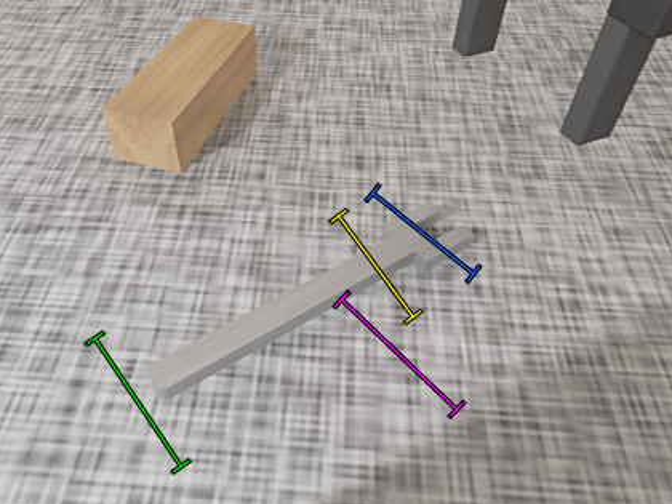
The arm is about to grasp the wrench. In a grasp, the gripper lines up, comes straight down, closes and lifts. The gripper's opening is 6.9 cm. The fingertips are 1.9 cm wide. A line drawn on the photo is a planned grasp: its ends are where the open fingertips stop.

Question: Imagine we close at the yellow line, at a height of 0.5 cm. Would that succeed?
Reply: Yes
